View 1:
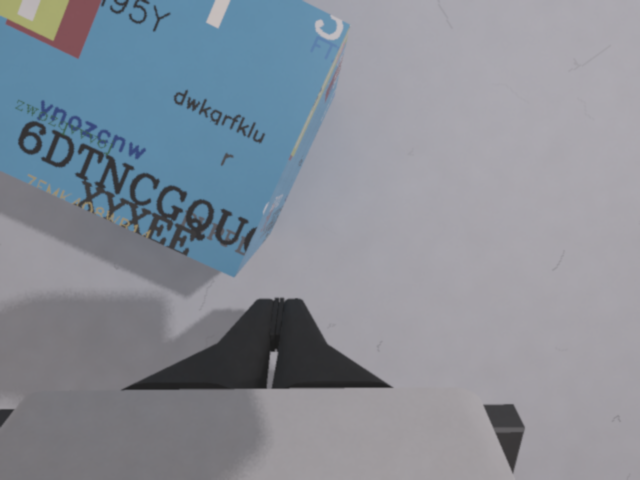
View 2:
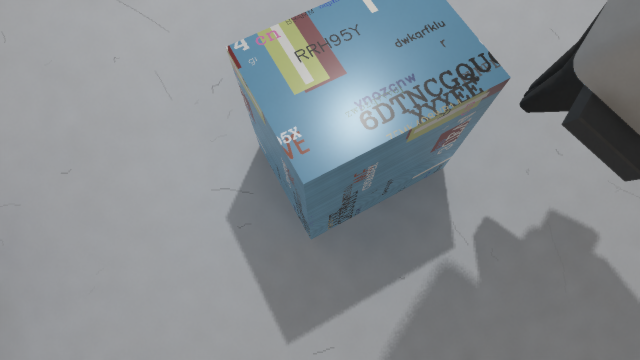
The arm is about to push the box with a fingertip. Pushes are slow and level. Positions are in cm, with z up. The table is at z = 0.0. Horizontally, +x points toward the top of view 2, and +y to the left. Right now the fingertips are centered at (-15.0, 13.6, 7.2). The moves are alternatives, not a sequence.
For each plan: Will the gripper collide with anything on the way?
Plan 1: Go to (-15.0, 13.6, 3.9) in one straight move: No.
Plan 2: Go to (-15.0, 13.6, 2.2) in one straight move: No.
